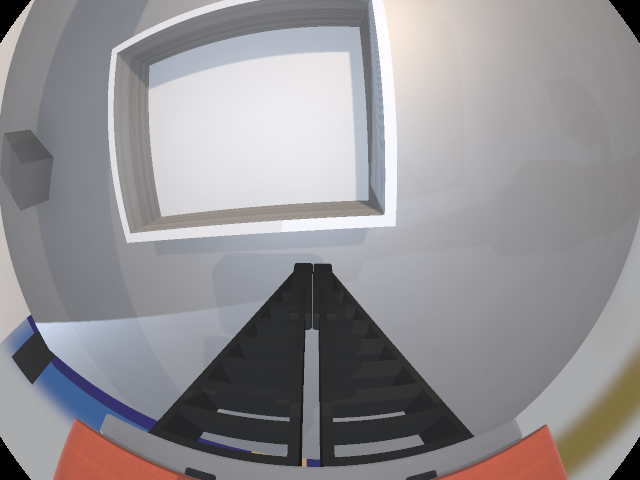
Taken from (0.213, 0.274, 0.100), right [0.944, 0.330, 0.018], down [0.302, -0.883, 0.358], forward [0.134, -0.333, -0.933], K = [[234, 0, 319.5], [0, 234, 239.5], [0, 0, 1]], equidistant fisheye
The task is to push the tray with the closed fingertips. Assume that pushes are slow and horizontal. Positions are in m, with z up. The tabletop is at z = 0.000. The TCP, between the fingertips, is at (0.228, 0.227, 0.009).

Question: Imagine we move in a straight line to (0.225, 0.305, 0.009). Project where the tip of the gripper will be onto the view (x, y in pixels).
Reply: (372, 92)

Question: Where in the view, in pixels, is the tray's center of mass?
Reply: (239, 113)

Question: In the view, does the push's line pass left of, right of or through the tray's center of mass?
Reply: Right of it

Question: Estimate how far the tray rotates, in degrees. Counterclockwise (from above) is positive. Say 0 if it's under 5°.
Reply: 38
